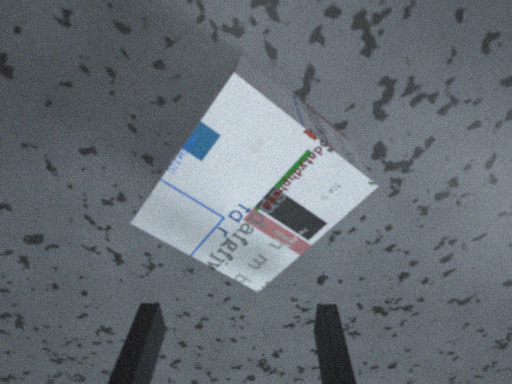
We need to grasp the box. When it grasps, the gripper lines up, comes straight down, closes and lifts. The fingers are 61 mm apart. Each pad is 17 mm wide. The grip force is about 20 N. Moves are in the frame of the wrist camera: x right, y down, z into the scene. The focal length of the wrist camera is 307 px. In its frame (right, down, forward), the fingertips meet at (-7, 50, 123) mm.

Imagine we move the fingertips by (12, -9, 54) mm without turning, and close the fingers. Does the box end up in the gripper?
No.

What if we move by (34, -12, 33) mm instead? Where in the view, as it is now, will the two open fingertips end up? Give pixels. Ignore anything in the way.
(249, 266) and (369, 266)

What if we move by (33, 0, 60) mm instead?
(248, 275) and (351, 275)
